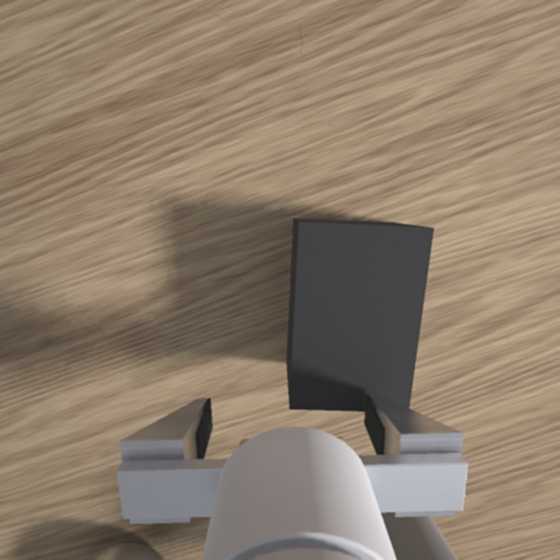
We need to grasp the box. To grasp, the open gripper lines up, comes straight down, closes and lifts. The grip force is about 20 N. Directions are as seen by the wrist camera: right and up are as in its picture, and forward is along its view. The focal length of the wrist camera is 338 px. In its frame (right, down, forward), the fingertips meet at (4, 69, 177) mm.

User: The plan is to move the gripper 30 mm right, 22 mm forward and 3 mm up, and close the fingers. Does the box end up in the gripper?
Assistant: Yes.

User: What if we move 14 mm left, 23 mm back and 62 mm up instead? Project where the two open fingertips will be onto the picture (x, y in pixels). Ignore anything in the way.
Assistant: (172, 295) and (347, 292)

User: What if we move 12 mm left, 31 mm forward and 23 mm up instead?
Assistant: (203, 356) and (332, 353)

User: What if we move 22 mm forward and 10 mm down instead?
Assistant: (219, 415) and (355, 412)
